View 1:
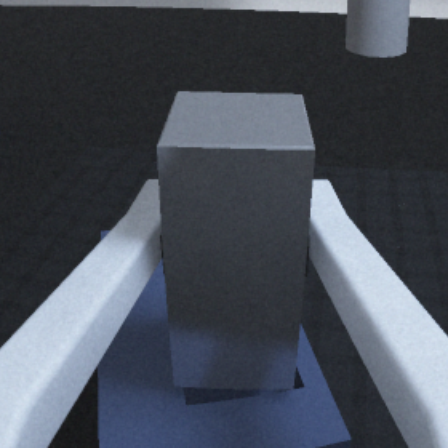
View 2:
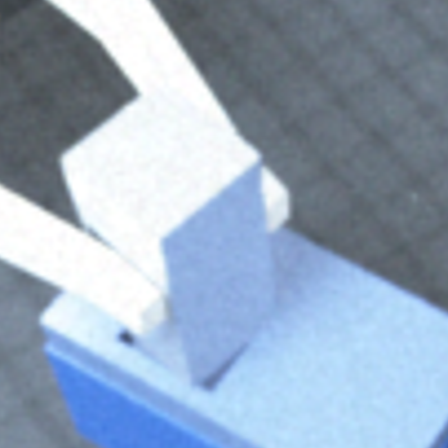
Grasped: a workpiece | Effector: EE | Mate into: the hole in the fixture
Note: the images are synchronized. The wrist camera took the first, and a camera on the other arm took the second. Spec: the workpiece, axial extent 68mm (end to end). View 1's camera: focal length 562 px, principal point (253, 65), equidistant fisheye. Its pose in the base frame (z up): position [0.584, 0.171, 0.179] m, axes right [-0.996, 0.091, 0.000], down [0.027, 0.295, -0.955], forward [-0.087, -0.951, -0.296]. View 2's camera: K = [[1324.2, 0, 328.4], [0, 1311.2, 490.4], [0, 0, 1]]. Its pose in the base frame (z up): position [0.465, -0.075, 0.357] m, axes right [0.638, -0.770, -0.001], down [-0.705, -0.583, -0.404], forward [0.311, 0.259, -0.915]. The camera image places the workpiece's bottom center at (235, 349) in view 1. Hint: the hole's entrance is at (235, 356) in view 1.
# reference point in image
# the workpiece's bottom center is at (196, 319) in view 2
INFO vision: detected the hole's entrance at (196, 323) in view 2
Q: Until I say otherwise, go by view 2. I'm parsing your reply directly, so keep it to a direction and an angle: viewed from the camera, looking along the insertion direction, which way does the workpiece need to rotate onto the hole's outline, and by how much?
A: counterclockwise 12°
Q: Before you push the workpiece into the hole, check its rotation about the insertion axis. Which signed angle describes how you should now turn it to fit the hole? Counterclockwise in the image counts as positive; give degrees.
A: +12°
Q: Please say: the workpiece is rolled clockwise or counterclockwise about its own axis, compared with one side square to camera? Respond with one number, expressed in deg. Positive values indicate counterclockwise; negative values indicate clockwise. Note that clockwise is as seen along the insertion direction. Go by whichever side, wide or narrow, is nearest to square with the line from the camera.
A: 33
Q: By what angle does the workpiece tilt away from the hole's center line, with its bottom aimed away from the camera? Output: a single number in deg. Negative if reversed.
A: 1
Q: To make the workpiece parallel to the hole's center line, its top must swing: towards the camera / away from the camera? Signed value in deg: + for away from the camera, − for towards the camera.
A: 1
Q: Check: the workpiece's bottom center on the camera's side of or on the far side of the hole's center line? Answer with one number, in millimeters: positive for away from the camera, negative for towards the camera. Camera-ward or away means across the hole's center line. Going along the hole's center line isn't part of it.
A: -0.3
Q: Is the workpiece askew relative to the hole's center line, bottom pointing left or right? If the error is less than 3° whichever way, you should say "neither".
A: neither
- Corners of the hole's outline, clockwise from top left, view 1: (173, 326), (276, 313), (304, 387), (186, 405)
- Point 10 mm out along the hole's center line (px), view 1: (234, 330)
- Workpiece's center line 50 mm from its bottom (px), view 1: (236, 190)
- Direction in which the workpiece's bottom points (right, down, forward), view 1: [-0.02, 0.96, 0.29]
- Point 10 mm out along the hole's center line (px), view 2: (192, 302)
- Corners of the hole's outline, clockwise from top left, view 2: (182, 255), (277, 308), (211, 394), (114, 338)
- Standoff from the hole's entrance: 2.3 mm
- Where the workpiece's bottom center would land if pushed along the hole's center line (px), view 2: (196, 324)
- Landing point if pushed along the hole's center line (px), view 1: (235, 355)
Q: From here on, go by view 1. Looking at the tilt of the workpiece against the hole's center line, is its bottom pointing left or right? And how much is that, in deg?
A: Left, 1°
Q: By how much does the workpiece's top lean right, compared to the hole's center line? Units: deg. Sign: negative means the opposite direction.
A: 1
